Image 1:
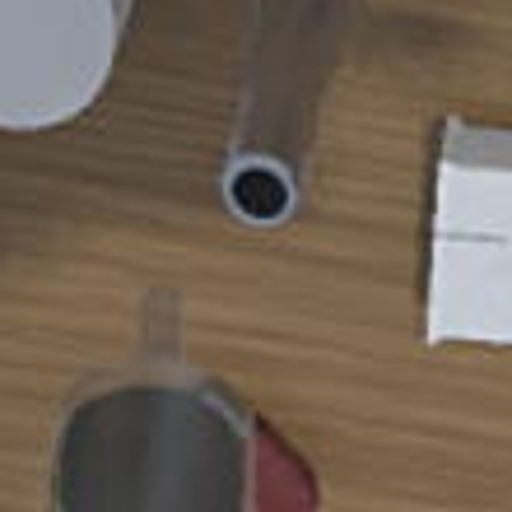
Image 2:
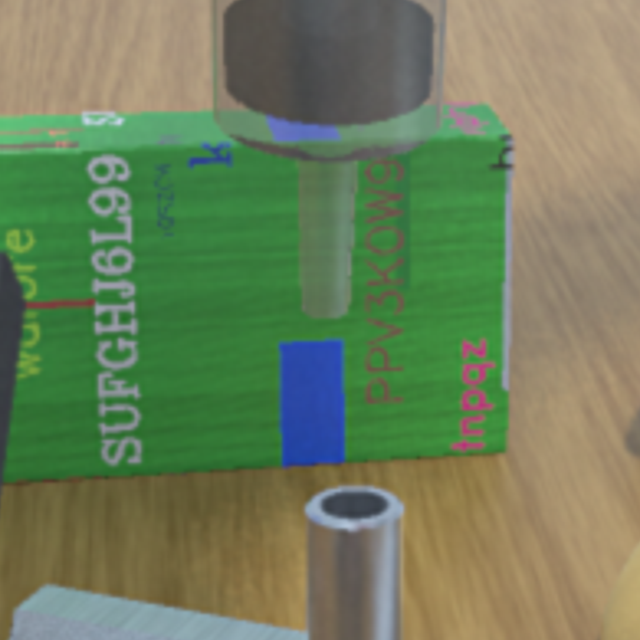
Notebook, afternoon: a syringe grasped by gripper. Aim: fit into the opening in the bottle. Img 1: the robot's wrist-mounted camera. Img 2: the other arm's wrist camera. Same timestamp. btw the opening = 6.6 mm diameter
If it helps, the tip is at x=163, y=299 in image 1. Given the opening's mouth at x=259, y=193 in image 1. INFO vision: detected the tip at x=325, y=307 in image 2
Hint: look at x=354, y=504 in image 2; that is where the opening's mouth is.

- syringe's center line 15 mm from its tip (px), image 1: x=157, y=399
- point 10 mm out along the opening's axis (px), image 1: x=244, y=253
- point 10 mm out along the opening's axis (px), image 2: x=354, y=406
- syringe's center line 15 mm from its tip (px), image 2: x=327, y=162
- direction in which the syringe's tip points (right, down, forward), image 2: [-0.08, 0.85, 0.51]
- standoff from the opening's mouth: 1.7 cm
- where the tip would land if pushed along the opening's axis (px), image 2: x=327, y=472
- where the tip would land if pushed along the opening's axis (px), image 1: x=192, y=197
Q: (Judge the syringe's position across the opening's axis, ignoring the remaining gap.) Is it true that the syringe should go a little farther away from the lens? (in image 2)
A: No
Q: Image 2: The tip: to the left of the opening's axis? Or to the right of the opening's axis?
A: left
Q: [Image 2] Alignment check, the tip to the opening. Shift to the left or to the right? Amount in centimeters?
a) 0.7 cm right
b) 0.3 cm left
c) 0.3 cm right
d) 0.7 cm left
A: c
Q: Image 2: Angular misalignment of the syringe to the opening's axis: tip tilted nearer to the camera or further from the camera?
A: further
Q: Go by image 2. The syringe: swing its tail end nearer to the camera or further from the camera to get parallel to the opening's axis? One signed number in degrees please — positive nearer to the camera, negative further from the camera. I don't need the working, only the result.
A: -9
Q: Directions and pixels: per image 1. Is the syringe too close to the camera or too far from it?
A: Too far
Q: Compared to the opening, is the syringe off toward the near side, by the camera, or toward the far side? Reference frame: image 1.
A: Toward the far side, 3 mm.
